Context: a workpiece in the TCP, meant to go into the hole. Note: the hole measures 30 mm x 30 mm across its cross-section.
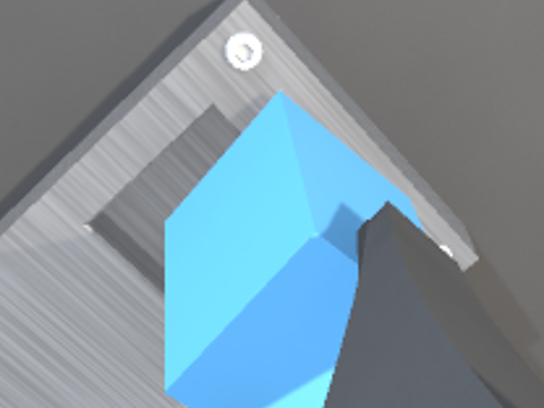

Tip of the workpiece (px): (288, 210)
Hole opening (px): (211, 229)
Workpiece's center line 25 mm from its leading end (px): (303, 281)
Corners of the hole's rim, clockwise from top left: (87, 225), (213, 107), (334, 233), (210, 338)
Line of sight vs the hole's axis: 22.3 degrees
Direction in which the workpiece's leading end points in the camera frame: [-0.10, -0.55, 0.83]
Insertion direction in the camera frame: [-0.04, -0.50, 0.86]
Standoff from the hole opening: 3.3 mm
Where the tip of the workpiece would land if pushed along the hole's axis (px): (287, 203)
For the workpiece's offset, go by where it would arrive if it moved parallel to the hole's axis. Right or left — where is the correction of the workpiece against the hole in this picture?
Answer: Left
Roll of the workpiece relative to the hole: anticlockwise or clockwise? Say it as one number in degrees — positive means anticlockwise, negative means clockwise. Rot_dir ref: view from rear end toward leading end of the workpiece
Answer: 6.5
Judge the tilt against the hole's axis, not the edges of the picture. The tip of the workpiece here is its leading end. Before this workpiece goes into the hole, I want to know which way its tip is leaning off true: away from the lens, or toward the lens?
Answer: Toward the lens
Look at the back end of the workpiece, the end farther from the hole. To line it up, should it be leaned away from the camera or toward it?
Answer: Toward it
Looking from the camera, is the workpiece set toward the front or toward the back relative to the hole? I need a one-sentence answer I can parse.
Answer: It is set toward the front.
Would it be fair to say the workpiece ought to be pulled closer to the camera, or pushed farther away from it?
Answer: pushed
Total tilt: 5.3 degrees
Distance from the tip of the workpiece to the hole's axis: 13.9 mm
